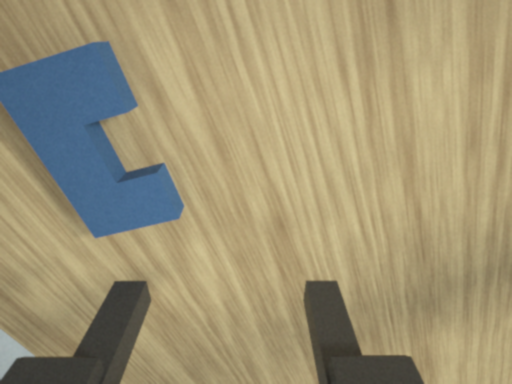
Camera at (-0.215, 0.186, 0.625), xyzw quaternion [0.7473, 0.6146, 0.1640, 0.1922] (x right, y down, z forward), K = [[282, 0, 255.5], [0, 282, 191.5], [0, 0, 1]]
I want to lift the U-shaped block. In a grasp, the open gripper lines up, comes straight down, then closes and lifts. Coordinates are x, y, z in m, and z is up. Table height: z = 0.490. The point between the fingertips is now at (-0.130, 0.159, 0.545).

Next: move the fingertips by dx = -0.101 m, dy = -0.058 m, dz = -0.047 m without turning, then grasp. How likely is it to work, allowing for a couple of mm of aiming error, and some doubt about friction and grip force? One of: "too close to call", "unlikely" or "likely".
unlikely

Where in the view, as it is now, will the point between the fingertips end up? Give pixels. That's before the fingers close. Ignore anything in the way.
(30, 34)

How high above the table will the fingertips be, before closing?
0.008 m

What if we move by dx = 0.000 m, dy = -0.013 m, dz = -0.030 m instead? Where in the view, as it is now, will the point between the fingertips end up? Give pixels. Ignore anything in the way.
(207, 243)

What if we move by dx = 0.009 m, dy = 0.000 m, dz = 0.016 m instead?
(230, 339)

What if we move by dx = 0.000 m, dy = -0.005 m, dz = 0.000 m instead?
(215, 289)

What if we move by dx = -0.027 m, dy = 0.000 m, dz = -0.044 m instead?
(221, 179)

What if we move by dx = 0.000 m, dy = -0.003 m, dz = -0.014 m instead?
(223, 263)

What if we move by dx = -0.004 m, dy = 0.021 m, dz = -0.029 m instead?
(274, 228)

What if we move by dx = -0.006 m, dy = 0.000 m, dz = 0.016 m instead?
(219, 312)

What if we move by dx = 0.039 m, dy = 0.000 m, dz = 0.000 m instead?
(247, 345)
